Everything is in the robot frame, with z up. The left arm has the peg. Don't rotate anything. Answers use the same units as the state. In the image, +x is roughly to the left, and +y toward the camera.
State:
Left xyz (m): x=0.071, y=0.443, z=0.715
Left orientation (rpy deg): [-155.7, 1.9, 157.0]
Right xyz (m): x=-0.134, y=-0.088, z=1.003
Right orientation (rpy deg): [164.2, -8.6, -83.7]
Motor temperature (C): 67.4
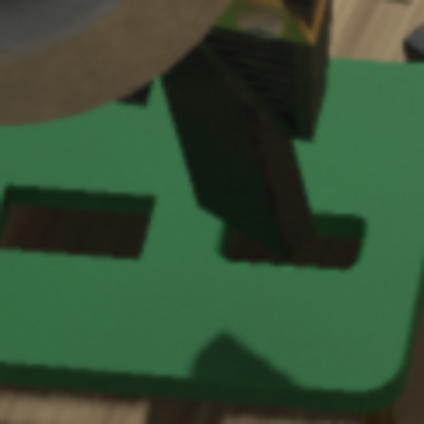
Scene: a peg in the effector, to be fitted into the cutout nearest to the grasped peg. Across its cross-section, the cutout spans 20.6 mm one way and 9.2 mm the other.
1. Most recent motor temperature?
67.4 C
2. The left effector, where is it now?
x=0.071, y=0.443, z=0.715
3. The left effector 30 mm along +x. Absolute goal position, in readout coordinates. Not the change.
x=0.101, y=0.443, z=0.715
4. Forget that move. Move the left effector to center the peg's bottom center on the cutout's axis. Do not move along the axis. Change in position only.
x=-0.004, y=-0.005, z=0.000
